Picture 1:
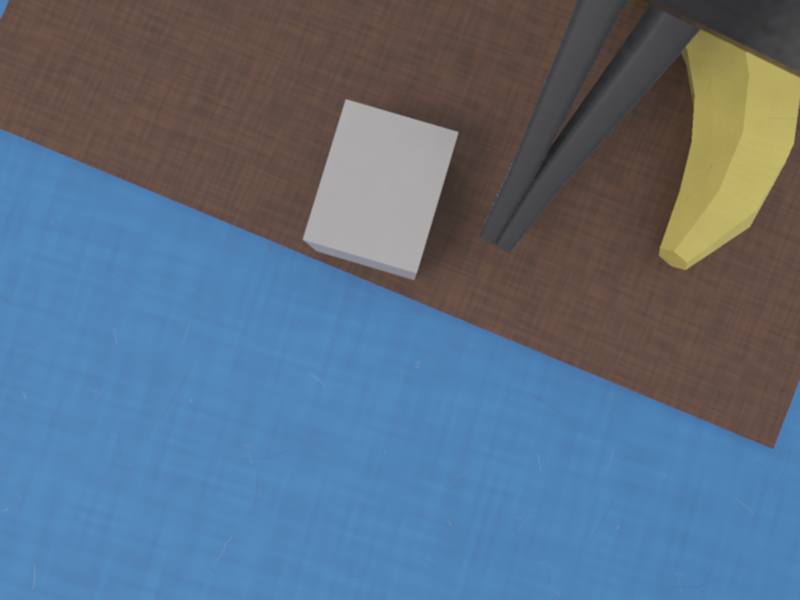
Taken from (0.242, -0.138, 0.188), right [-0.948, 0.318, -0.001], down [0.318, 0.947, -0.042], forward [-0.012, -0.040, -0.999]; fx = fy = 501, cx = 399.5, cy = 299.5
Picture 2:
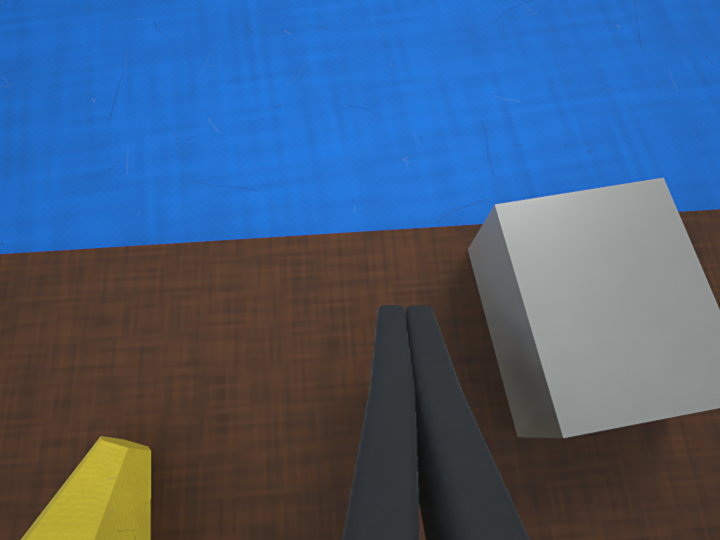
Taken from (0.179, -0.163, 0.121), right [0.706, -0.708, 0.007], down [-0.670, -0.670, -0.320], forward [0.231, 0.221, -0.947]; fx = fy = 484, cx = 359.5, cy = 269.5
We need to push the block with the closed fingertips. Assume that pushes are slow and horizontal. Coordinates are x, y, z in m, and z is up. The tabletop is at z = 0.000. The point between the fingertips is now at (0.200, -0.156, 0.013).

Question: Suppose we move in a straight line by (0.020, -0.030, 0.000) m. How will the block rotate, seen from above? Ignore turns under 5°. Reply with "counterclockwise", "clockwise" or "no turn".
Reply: counterclockwise

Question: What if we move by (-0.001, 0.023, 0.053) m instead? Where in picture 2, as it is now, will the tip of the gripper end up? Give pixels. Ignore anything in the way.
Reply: (303, 147)
